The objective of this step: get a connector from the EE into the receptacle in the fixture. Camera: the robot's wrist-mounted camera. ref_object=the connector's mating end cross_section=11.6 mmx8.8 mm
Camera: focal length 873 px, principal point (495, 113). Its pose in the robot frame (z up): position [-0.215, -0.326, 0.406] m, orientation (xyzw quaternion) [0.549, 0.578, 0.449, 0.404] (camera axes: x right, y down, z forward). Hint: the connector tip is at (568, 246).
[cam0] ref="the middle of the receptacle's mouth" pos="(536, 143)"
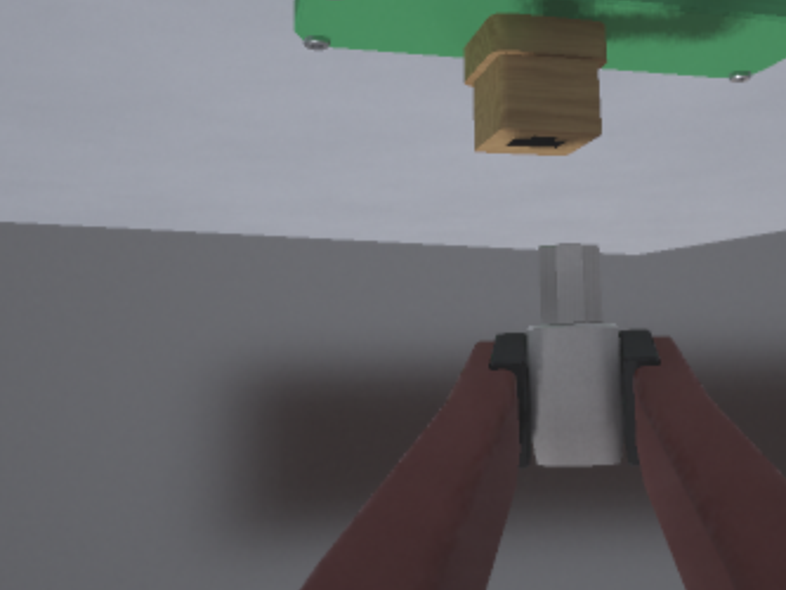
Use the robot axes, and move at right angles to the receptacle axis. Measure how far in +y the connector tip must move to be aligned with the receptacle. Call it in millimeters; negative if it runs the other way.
-3.9
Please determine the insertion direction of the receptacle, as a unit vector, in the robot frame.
[0.00, 0.00, -1.00]
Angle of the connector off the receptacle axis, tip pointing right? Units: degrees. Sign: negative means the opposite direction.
0
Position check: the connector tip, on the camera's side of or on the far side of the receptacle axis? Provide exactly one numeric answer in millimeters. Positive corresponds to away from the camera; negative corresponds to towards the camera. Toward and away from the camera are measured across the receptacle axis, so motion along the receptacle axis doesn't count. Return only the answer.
-12.0
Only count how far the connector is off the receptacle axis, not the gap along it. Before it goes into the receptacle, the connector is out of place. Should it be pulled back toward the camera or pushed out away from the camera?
Pushed out
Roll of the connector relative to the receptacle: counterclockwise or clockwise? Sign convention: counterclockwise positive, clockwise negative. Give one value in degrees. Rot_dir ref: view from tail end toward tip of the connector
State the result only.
22
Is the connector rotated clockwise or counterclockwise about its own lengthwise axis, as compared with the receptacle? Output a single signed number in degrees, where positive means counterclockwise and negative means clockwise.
22
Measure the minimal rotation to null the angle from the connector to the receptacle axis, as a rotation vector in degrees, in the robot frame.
[0, 0, 0]
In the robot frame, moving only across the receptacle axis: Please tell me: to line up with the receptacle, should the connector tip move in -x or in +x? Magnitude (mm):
+x, 12.7 mm
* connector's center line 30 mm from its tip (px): (576, 407)
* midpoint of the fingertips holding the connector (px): (574, 380)
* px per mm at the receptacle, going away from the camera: 1.1
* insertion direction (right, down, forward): [-0.03, -0.96, 0.27]
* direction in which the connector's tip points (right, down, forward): [-0.03, -0.96, 0.27]
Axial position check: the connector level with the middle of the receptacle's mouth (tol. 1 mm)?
no
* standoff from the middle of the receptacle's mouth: 24.1 mm
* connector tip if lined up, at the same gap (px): (540, 254)
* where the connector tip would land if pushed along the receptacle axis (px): (562, 128)
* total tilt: 0°
